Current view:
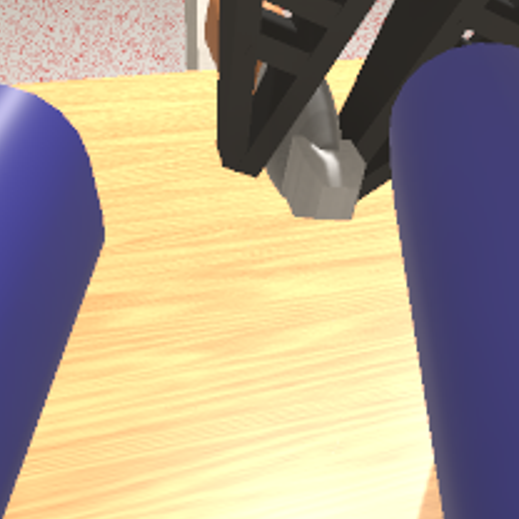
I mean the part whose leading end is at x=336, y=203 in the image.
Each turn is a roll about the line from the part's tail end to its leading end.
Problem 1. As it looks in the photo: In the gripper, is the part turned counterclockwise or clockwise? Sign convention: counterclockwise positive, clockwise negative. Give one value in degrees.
16
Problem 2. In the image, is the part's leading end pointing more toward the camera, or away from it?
toward
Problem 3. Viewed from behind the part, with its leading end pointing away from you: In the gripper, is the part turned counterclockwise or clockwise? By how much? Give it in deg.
clockwise, 16°
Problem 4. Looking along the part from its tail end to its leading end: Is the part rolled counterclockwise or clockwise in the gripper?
clockwise
